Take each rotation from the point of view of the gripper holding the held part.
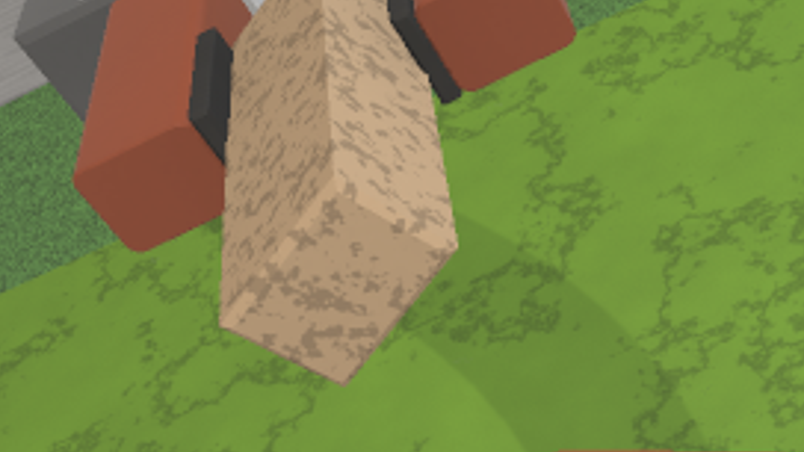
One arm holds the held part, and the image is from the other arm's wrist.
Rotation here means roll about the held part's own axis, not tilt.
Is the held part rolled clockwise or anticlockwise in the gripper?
Clockwise
